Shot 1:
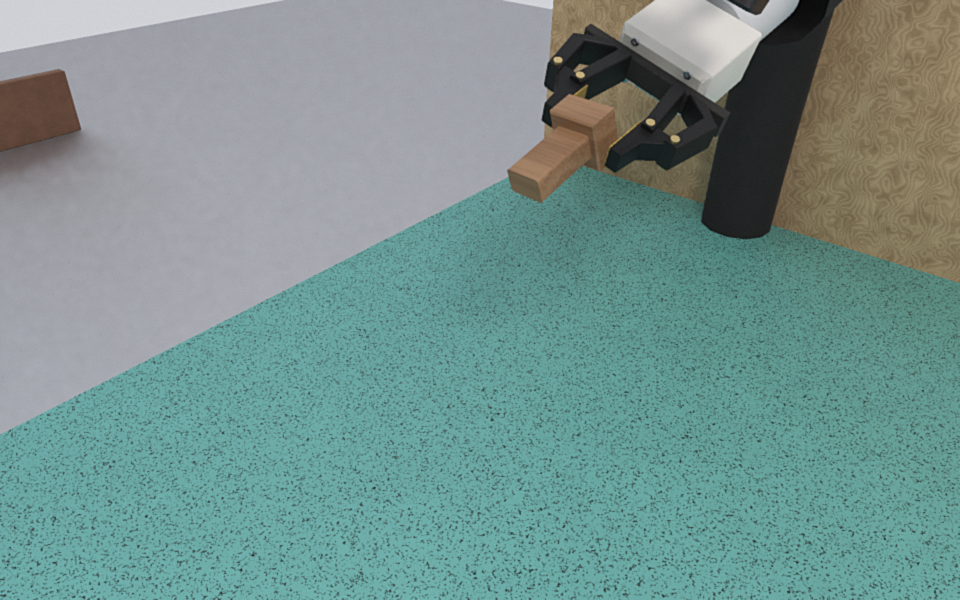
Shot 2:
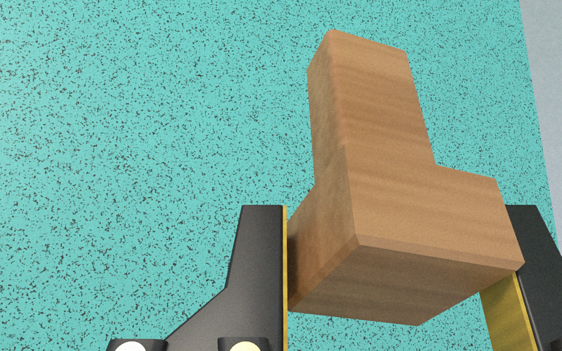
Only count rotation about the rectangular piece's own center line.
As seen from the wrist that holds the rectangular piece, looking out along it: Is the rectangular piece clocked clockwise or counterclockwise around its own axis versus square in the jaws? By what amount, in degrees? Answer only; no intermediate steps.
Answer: Clockwise, 20°
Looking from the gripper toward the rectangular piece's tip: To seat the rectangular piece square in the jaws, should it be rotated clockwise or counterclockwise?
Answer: Counterclockwise
